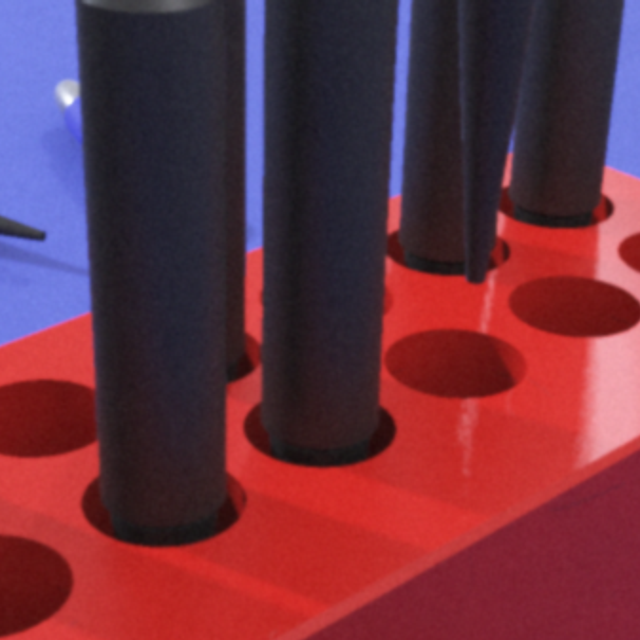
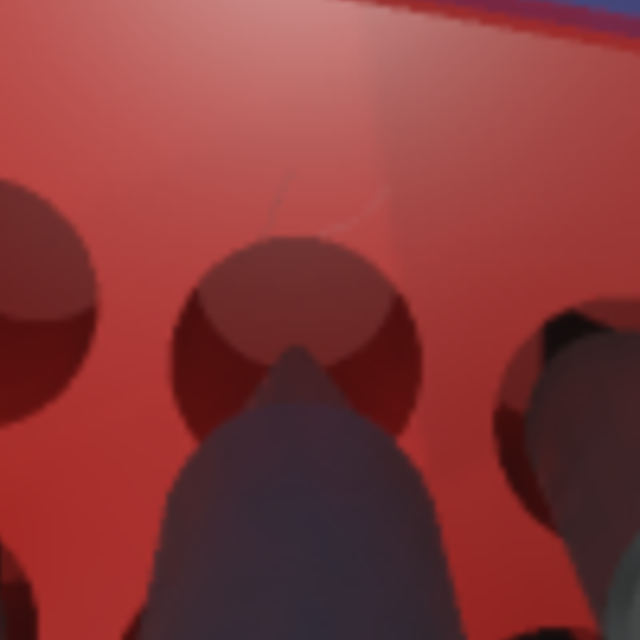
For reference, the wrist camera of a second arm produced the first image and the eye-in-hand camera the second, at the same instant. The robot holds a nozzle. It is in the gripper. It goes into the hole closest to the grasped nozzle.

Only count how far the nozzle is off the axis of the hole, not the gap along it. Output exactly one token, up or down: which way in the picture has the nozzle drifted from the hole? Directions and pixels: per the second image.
up
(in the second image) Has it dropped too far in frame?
No
